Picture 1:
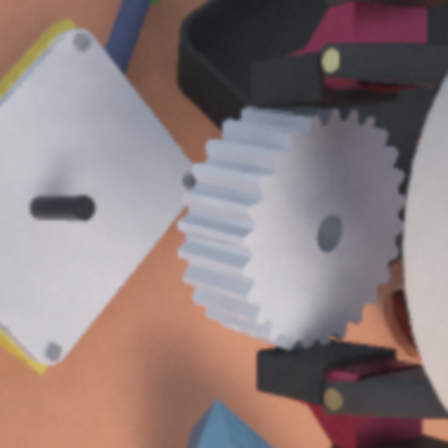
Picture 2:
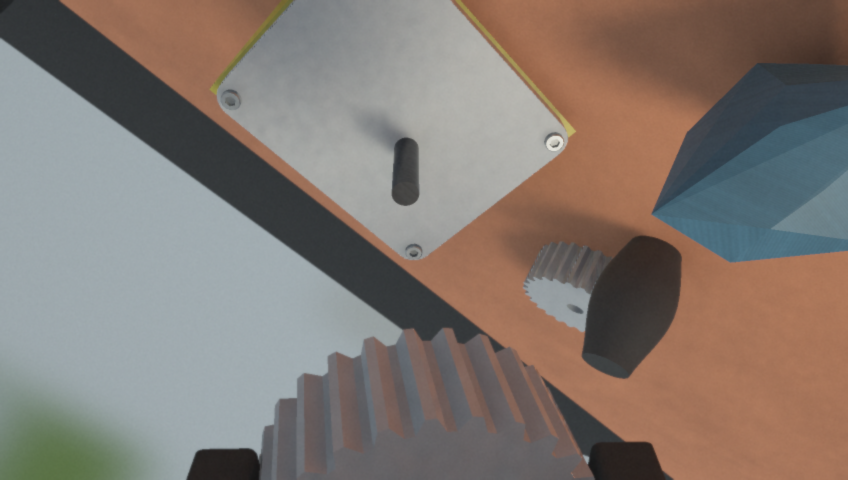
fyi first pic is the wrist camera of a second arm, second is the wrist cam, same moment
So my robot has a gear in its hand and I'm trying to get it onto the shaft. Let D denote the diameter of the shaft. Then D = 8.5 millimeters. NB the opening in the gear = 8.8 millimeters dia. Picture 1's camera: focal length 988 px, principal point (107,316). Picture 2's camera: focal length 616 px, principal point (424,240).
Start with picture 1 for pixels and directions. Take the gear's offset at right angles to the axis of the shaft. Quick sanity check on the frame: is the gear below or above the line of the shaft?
Below
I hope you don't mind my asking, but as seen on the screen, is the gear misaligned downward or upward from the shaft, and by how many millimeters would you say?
Downward, 2 mm
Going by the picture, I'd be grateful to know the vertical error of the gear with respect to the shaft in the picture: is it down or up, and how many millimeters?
Down, 2 mm
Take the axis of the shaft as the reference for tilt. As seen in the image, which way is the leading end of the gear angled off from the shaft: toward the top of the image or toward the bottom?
top
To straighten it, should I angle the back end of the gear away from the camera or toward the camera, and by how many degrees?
Toward the camera, 6.6 degrees
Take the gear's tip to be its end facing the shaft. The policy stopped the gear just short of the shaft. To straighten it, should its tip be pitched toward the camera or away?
Its tip should be pitched away from the camera.
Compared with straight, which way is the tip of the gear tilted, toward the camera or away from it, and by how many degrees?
Toward the camera, 6.6°
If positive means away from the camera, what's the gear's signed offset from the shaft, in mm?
-2 mm
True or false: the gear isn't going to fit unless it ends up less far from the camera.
False
